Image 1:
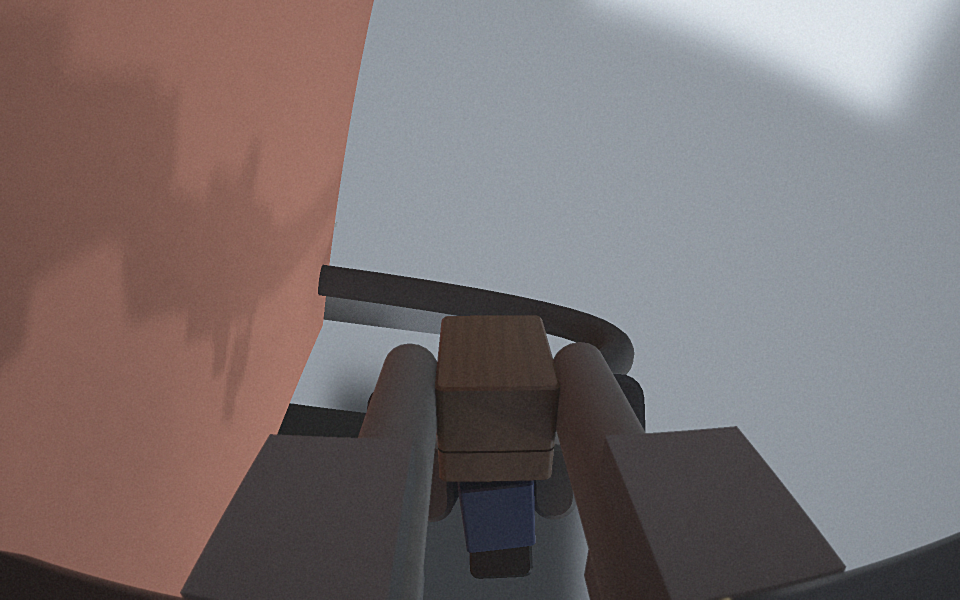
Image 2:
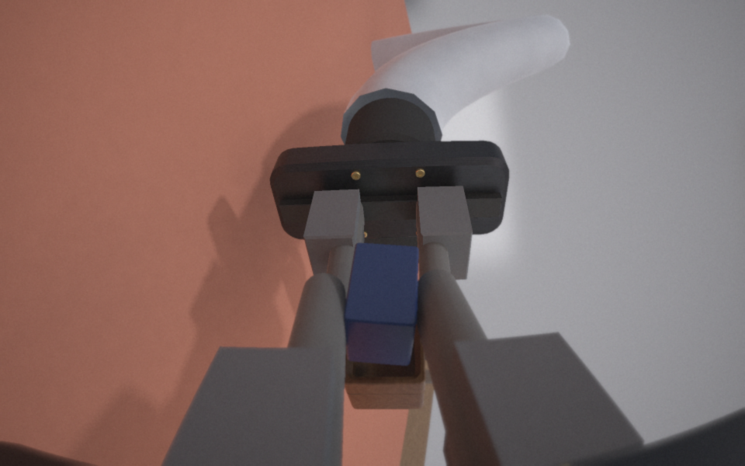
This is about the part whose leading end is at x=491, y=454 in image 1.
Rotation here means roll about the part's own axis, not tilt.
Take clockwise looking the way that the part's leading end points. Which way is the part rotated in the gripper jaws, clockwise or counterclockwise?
Clockwise
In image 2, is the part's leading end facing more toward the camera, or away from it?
Away
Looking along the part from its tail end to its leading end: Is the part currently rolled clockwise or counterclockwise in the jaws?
Clockwise
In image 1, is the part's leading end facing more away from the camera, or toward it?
Toward
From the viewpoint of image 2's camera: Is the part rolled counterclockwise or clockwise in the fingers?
Clockwise
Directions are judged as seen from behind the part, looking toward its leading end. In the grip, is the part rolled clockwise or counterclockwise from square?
Clockwise
